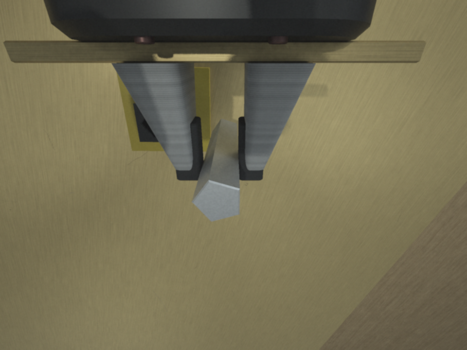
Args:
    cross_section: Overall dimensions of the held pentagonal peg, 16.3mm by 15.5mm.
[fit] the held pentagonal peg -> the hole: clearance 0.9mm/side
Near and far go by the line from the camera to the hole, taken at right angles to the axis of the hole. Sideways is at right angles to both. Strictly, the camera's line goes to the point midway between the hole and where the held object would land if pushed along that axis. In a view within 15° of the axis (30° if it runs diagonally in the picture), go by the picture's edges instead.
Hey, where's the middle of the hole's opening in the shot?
(157, 123)
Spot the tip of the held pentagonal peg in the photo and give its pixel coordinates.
(225, 131)
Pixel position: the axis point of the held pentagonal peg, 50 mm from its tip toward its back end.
(222, 164)
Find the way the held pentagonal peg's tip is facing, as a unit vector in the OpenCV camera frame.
[0.00, -0.47, 0.88]
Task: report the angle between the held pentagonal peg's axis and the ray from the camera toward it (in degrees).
17 degrees
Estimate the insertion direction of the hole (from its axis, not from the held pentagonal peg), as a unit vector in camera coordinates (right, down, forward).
[-0.06, -0.47, 0.88]
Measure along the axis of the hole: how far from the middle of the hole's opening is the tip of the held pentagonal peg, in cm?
0.56 cm
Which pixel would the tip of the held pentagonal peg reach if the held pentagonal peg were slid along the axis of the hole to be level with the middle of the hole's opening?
(225, 128)
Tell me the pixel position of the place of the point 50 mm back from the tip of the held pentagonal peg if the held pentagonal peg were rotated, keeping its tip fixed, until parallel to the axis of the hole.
(228, 164)
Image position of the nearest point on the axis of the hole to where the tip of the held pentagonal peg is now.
(154, 126)
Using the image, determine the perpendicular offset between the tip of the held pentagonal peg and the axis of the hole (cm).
4.43 cm
